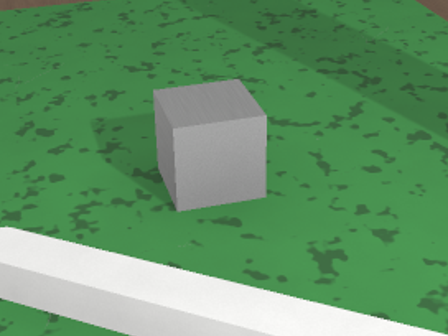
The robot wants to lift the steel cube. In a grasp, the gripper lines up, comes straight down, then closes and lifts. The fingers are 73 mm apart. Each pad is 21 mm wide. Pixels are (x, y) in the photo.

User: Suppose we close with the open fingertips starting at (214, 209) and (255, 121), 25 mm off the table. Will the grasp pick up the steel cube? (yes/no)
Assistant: no
